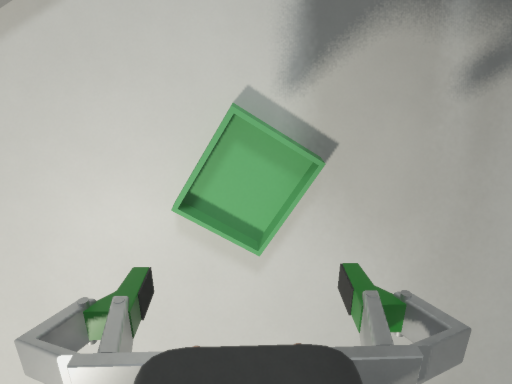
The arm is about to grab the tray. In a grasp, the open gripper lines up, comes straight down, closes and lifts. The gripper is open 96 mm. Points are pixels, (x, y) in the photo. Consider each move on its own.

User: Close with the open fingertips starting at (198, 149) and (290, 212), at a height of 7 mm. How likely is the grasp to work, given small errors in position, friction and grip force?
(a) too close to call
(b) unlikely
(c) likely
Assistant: c

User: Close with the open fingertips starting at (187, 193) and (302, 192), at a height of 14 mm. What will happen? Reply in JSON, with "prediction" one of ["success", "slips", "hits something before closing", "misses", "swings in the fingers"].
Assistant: {"prediction": "hits something before closing"}

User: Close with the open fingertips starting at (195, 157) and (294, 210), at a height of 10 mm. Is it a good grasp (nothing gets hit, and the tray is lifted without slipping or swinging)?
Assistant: Yes.
